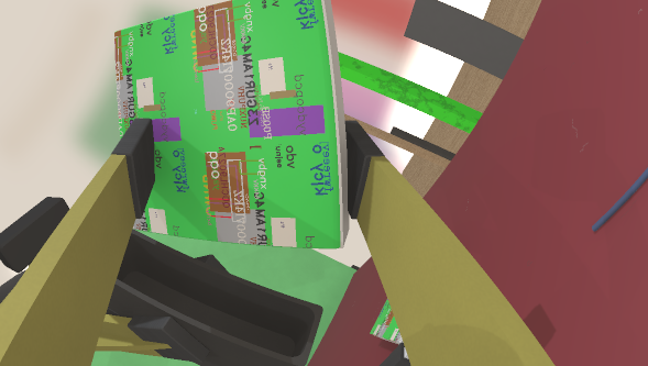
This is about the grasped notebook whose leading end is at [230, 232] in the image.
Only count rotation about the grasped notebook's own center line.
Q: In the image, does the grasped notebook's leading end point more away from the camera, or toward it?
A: Away

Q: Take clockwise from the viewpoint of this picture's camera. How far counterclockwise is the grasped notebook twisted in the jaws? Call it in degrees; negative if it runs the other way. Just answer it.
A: -26

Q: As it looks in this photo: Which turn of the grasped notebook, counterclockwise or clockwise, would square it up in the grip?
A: Counterclockwise

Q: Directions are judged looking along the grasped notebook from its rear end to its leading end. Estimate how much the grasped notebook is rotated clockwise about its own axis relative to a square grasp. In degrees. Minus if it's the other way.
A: 26
